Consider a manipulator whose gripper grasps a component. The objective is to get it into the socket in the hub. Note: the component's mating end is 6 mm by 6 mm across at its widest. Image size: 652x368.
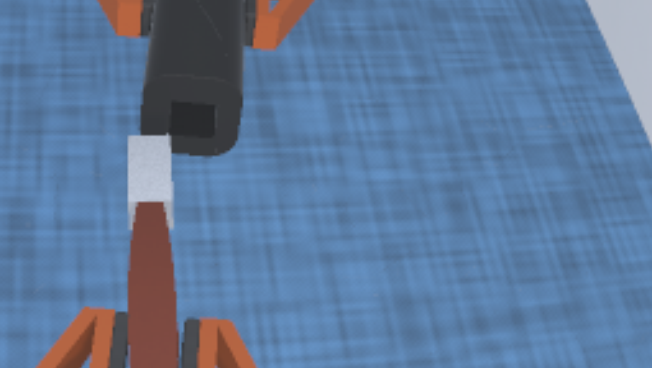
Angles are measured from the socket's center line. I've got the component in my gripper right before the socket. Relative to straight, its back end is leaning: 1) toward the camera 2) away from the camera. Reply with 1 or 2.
2
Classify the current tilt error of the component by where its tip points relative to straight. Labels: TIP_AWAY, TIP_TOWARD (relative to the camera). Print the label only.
TIP_TOWARD
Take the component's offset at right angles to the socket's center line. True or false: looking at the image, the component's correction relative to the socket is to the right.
True
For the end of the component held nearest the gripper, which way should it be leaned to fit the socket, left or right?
left
